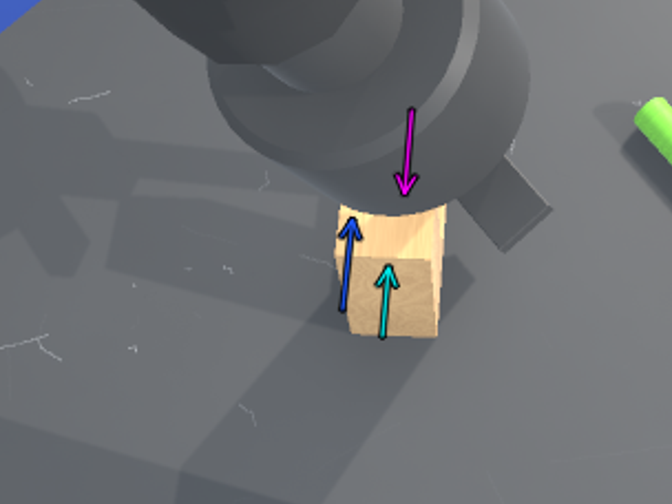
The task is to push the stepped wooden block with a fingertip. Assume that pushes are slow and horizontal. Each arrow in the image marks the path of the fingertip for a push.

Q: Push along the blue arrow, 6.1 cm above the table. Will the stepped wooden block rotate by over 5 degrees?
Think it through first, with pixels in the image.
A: The push goes from (342, 309) to (352, 219).
In the image, it goes mostly up.
The center of mass is at (395, 246). Projected to the push's height, it's at (390, 206).
The push's line passes left of the center of mass.
Pushing up, left of the center of mass, turns it clockwise.
Answer: Yes
